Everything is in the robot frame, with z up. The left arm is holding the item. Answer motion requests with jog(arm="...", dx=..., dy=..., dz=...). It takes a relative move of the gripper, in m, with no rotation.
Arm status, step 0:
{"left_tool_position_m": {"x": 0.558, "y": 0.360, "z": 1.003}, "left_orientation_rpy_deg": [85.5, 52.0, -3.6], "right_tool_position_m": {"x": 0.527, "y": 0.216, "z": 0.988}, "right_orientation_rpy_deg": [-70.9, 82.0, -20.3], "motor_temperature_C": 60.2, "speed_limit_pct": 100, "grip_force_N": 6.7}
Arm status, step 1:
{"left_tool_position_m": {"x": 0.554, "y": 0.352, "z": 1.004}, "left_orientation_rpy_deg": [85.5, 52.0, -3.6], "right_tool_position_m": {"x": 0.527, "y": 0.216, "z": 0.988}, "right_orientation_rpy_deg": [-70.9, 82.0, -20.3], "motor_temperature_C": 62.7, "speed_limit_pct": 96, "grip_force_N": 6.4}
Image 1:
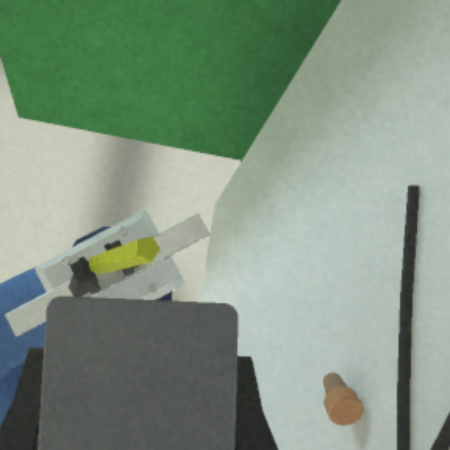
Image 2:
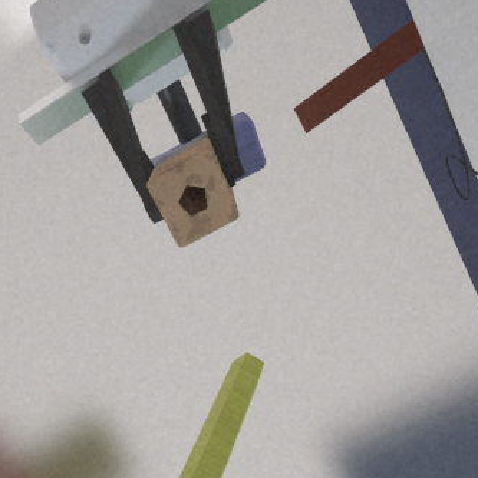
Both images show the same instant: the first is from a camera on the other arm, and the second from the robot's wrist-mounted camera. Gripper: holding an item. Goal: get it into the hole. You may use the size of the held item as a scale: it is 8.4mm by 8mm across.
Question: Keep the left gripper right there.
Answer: jog(arm="left", dx=0.000, dy=0.000, dz=0.000)
